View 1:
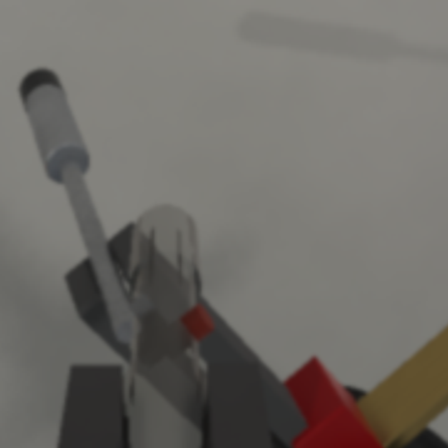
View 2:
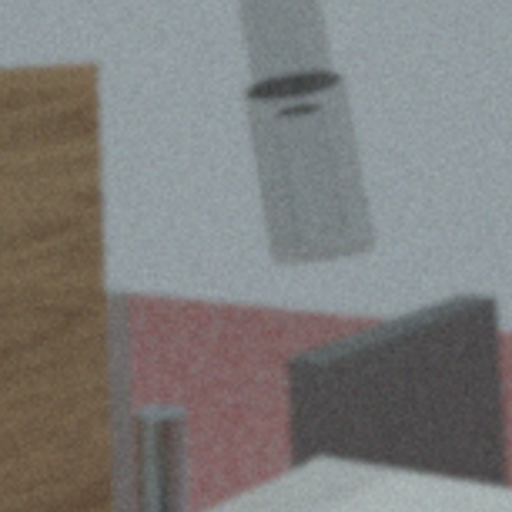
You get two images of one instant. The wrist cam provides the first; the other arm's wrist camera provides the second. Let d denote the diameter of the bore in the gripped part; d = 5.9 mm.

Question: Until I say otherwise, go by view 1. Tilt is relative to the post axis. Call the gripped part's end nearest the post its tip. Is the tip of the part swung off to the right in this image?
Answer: Yes.
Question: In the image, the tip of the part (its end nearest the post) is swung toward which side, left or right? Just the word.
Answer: right
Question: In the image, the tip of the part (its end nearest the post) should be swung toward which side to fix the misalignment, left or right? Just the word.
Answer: left
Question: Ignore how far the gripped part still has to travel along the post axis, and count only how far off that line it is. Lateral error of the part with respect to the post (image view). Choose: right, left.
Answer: Right
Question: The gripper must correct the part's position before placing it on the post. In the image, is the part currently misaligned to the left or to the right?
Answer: To the right
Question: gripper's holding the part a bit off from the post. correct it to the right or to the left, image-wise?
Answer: to the left
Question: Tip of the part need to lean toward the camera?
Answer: Yes
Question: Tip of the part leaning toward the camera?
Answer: No
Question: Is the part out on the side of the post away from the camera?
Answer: No
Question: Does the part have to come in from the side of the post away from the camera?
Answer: No
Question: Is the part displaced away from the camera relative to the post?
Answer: No
